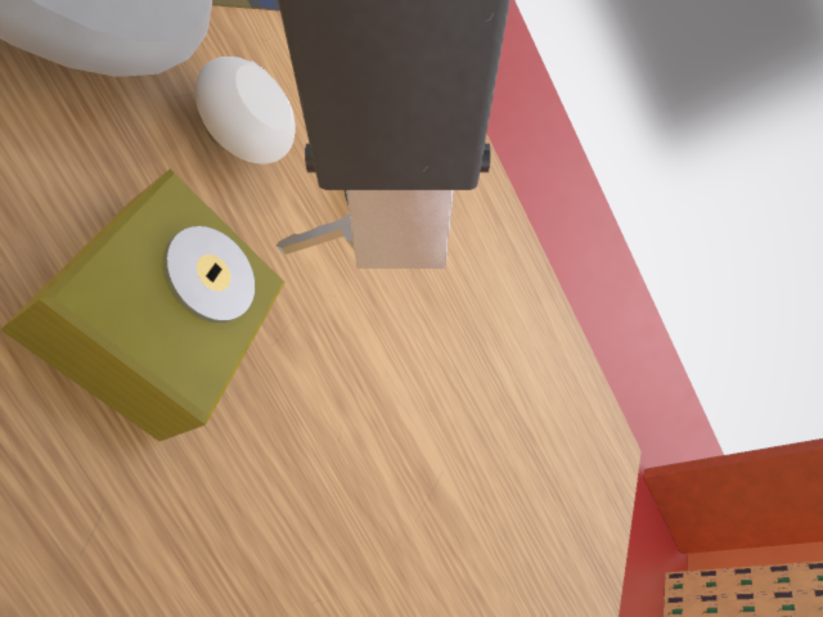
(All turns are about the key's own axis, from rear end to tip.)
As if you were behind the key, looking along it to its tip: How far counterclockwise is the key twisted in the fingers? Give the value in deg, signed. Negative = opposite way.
-14
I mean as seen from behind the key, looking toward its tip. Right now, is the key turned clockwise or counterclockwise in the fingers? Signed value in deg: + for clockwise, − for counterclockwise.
14
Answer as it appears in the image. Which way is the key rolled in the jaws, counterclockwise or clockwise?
clockwise
